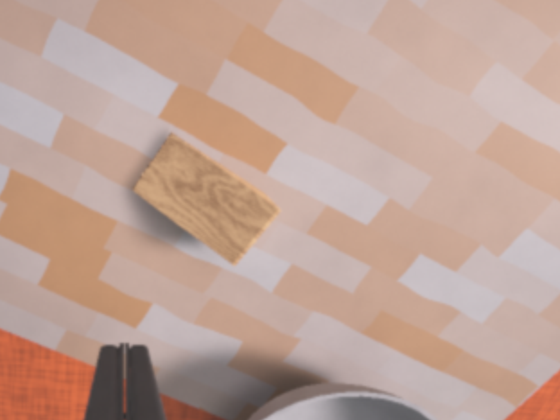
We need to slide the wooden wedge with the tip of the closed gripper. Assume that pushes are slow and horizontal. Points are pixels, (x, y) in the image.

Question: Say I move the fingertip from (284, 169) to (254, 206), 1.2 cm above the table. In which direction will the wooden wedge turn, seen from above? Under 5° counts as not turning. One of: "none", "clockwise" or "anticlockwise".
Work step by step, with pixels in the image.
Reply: In the image, it goes mostly down.
The center of mass is at (214, 204).
The push's line passes right of the center of mass.
Pushing down, right of the center of mass, turns it clockwise.
Answer: clockwise
